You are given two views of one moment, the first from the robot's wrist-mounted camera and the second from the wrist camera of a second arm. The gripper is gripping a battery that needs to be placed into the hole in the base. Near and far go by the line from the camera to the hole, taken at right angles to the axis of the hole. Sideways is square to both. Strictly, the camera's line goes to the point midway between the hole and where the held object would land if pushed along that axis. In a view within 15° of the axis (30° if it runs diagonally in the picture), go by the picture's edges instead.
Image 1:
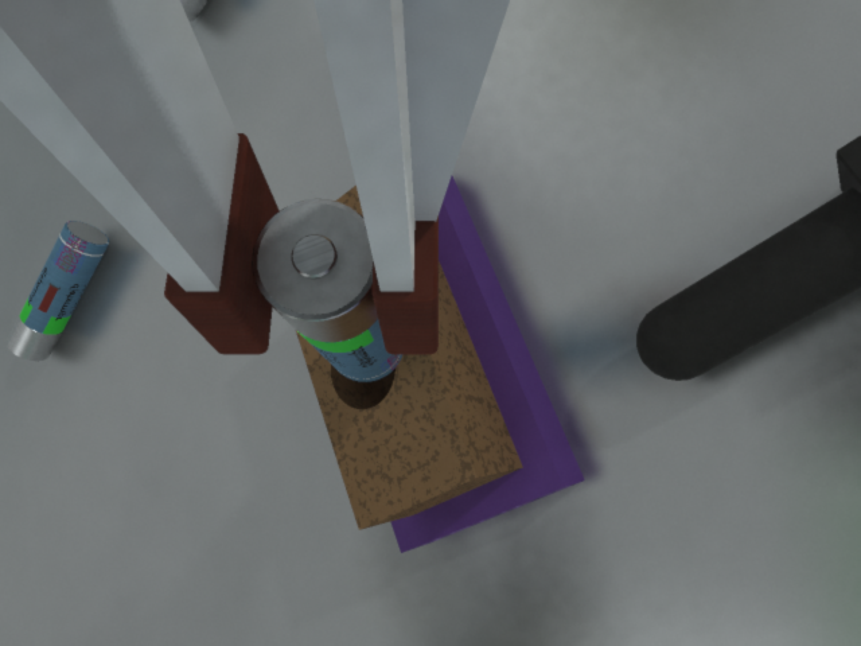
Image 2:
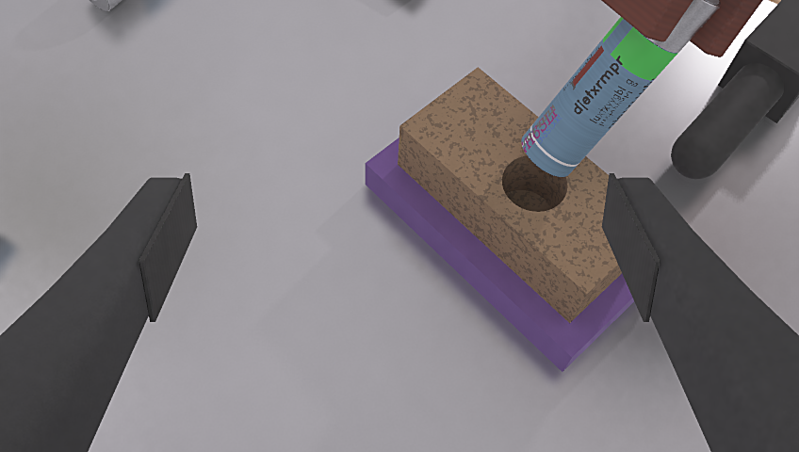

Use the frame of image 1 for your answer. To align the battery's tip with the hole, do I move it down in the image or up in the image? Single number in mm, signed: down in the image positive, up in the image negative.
+5.9
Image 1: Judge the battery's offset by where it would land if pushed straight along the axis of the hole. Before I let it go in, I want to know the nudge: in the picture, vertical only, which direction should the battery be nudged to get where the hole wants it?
Down
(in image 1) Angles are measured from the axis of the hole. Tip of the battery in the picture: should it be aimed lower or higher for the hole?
higher
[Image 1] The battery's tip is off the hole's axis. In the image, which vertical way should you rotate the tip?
Up
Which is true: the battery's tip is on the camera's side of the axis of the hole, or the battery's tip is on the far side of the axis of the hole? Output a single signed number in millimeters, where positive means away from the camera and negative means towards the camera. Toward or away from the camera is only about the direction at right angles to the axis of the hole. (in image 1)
-4.6
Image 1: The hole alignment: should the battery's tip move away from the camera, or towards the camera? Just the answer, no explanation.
Away
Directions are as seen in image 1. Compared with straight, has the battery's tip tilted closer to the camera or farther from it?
Farther from the camera.
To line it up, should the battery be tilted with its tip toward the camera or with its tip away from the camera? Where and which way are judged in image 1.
Tilt it 31° with its tip toward the camera.
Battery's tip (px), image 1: x=366, y=343
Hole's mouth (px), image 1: x=361, y=367
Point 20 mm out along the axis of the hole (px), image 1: x=304, y=365
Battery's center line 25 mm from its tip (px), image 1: x=352, y=320
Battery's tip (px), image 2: x=545, y=155
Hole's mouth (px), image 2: x=534, y=183
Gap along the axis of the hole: 4.8 mm
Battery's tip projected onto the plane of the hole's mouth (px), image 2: x=542, y=164
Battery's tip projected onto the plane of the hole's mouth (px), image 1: x=378, y=344
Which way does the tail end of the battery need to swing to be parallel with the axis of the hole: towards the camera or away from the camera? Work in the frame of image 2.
Towards
